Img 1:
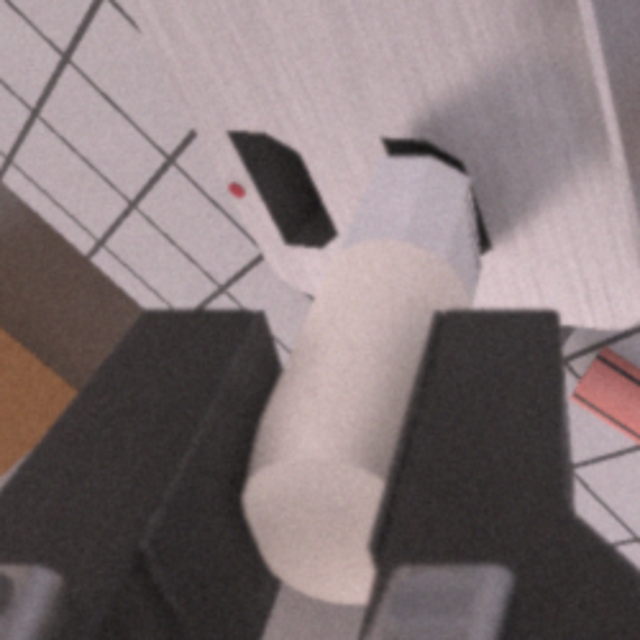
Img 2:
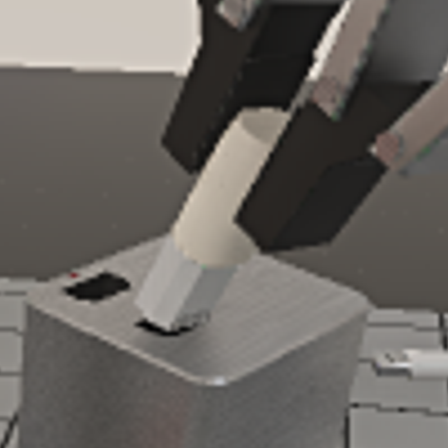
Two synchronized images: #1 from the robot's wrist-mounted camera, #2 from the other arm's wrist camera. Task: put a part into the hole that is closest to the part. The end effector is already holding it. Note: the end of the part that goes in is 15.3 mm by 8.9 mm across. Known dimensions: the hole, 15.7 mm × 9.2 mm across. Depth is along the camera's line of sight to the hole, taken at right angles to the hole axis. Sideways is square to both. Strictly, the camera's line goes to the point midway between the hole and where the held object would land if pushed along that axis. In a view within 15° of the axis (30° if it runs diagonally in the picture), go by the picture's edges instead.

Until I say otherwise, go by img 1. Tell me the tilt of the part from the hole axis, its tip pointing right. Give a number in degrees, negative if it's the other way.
-11
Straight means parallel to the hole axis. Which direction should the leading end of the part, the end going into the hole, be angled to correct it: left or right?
right
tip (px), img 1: (434, 222)
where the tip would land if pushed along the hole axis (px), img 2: (172, 322)
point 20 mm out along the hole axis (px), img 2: (186, 229)
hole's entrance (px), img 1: (441, 204)
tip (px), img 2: (173, 312)
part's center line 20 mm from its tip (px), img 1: (398, 336)
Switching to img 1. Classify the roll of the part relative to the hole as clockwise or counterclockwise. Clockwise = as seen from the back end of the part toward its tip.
clockwise
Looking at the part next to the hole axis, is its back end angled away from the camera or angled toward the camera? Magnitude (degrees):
toward, 18 deg
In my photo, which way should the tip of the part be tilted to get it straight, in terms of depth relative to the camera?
Toward the camera
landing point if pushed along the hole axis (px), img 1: (444, 210)
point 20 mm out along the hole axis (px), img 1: (342, 325)
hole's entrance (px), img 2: (174, 321)
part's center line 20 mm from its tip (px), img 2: (216, 235)
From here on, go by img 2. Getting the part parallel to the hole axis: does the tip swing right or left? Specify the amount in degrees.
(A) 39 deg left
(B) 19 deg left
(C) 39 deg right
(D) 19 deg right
D
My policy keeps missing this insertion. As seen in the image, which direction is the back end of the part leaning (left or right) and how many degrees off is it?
Right, 19 degrees
